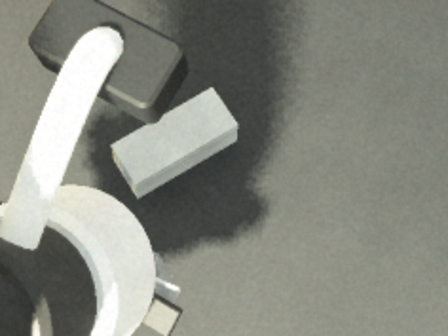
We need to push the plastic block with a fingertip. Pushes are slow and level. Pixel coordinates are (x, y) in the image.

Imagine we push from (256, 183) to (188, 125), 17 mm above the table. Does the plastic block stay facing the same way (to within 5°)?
No
